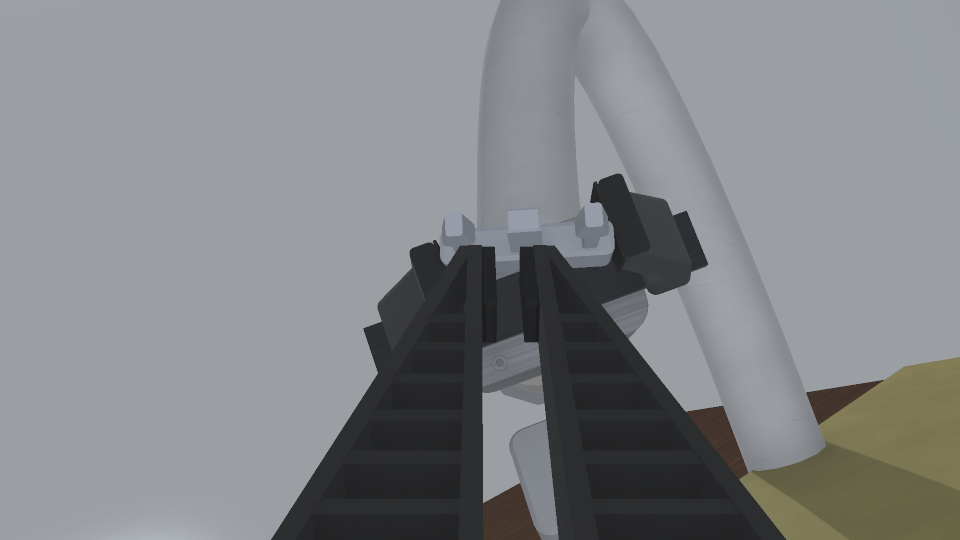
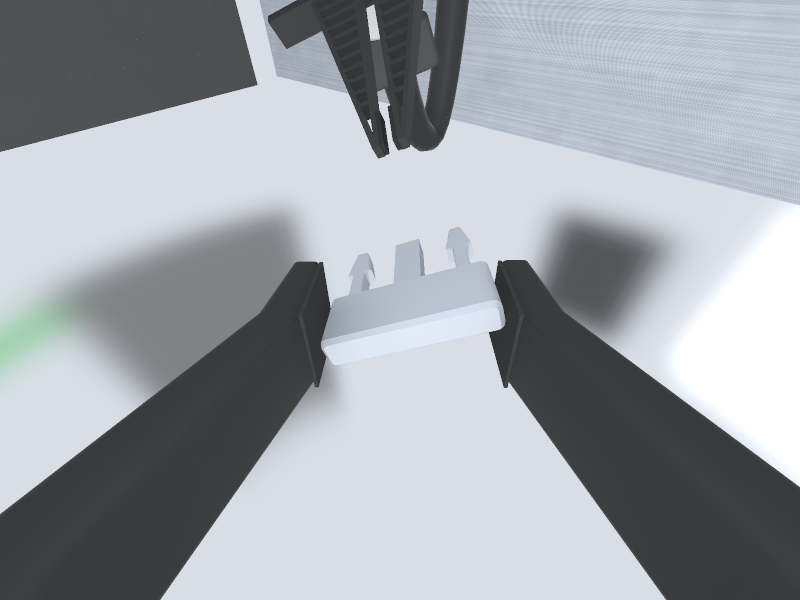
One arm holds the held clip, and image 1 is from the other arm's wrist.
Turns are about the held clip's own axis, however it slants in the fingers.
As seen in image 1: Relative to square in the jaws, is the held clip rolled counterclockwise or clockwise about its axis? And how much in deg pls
16.7° clockwise
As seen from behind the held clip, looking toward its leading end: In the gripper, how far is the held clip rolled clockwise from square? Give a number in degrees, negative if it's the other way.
-16.7
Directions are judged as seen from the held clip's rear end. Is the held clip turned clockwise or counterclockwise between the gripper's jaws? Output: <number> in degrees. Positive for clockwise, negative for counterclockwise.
-16.7
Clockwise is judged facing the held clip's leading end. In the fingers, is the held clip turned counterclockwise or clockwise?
Clockwise
